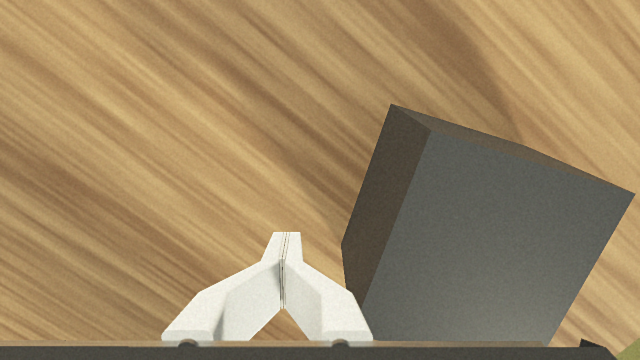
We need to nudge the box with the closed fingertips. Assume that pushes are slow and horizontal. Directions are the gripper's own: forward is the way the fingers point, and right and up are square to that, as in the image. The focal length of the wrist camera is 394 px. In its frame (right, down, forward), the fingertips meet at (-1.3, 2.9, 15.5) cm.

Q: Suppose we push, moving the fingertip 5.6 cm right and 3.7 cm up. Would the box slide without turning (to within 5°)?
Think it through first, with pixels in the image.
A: The push goes from (287, 254) to (437, 163).
In the image, it goes mostly right.
The center of mass is at (451, 225). Projected to the push's height, it's at (460, 236).
The push's line passes above the center of mass.
Pushing right, above the center of mass, turns it clockwise.
Answer: No

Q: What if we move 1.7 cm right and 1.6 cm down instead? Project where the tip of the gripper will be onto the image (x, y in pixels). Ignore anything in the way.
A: (329, 290)

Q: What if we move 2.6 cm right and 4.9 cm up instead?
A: (358, 131)

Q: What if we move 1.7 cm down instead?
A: (288, 292)

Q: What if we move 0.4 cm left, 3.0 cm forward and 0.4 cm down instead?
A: (284, 231)
